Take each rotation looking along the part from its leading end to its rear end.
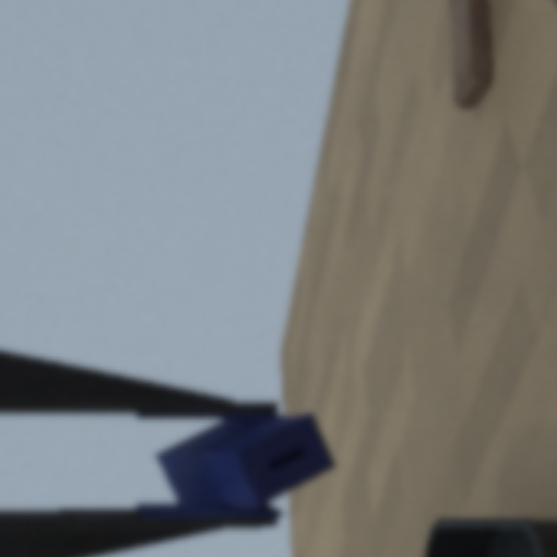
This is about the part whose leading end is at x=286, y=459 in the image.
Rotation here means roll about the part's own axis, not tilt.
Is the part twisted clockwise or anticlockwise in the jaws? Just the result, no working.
anticlockwise
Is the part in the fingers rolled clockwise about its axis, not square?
no
